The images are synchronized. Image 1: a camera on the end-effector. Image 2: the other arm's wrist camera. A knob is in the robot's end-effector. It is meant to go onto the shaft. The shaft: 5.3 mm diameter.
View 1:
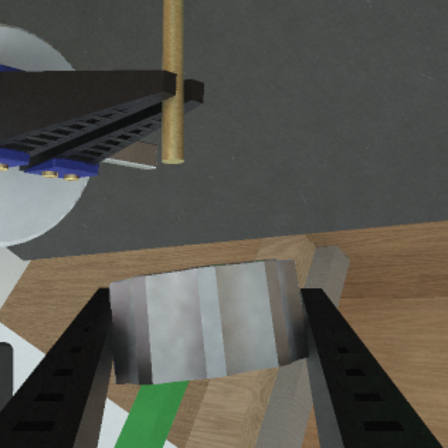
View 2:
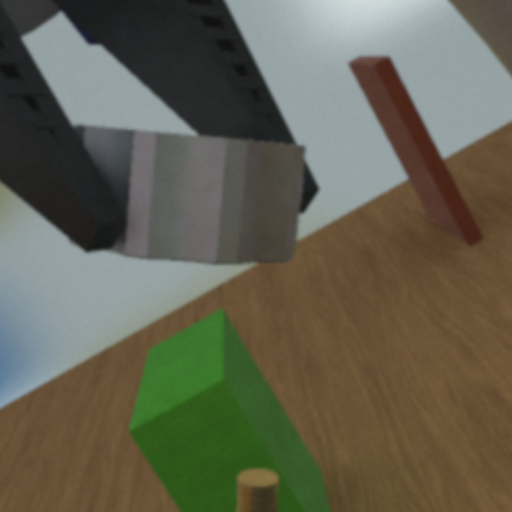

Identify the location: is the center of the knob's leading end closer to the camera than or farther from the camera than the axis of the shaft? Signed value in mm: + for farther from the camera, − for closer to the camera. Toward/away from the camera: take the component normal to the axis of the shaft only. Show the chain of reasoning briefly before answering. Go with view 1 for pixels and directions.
View 1: leading end at [203, 272], shaft at [172, 161]
View 2: leading end at [182, 246], shaft at [258, 477]
Let g be the gap along the axis, d the offset away from view 1's camera, and s the offset to the right in view 1
s ≈ 6.1 mm
In view 1 it looks 20.5 mm out along the axis: 0.98 g + 0.22 d = 20.5
In view 2 it looks -12.3 mm across the axis (right is positive): 0.7 d + 0.71 s = -12.3
Solving: g = 26.3 mm, d = -23.8 mm
So: -23.8

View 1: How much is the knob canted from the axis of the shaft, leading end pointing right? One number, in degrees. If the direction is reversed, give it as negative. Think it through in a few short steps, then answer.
Leading end at [203, 272]
10 mm back along its center line: [209, 329]
If it were straight, that would be at [204, 330]
The difference has a component of 5.1 px right
At about 5.54 px/mm, that's 5.1 / 5.54 = 0.9 mm
Its tail end leans asin(0.9 / 10) = 5° that way, so its leading end points left
So: -5
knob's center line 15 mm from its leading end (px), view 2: [190, 144]
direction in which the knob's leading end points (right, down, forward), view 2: [-0.09, 0.99, 0.12]
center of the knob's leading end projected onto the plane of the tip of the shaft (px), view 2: [180, 414]
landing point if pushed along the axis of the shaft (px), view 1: [200, 135]
